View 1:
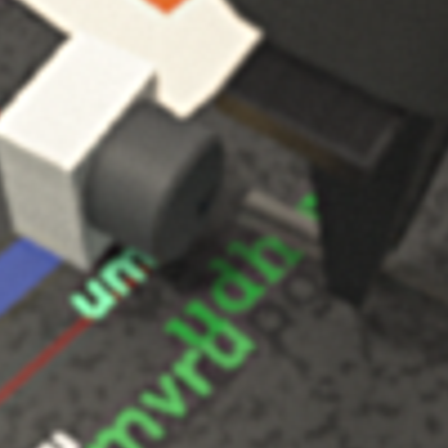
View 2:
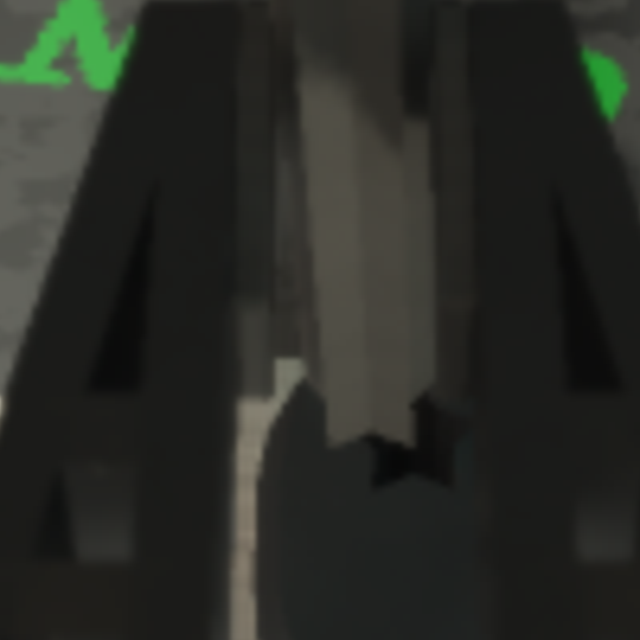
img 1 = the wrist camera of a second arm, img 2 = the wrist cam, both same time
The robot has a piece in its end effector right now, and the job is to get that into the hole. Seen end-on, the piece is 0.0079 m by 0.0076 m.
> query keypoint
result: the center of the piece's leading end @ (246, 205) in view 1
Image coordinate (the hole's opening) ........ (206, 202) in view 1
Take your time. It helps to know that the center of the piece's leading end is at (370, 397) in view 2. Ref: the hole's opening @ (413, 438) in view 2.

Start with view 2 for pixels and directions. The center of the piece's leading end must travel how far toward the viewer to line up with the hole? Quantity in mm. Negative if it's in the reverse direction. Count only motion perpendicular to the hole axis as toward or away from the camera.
-2.3
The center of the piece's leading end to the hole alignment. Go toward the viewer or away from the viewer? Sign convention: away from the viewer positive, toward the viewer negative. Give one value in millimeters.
2.3
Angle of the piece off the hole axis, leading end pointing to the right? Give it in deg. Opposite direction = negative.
2
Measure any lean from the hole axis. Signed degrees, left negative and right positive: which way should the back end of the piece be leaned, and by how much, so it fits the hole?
+2°
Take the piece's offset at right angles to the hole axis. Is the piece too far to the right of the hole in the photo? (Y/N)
N
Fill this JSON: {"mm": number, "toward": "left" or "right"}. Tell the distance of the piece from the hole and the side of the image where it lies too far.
{"mm": 2.7, "toward": "left"}
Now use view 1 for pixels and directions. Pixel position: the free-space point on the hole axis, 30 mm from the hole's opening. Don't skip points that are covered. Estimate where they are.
(318, 259)
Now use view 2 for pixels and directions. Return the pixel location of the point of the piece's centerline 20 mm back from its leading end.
(360, 210)
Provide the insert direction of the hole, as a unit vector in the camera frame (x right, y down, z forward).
[0.00, 0.56, 0.83]
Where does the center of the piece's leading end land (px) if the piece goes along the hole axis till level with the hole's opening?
(369, 469)
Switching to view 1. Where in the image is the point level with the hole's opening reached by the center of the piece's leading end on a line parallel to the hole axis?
(212, 188)
